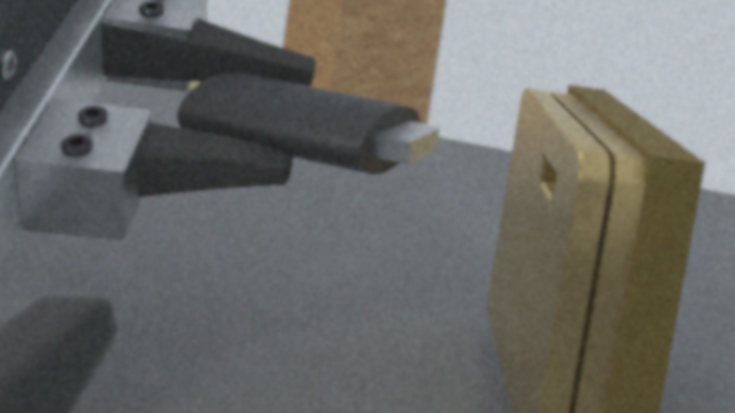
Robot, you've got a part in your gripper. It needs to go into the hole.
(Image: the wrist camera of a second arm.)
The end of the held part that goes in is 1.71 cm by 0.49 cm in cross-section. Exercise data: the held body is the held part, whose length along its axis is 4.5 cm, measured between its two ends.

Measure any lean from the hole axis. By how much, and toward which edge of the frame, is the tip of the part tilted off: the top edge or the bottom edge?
5° toward the bottom edge

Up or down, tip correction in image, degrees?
Up 5°

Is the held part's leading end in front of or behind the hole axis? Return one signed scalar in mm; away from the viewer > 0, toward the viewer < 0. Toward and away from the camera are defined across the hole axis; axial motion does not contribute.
-6

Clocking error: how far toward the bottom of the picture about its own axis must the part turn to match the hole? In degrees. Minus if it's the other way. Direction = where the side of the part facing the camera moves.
-1

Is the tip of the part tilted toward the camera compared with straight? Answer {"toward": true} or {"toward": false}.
{"toward": true}

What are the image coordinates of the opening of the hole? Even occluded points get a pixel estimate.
(547, 177)

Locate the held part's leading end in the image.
(424, 146)

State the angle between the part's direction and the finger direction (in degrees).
24°

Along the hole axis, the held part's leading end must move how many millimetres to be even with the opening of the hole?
27 mm

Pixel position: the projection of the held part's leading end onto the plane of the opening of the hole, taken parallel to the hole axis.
(554, 162)

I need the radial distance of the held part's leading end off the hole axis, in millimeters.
7 mm

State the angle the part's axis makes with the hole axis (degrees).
24°
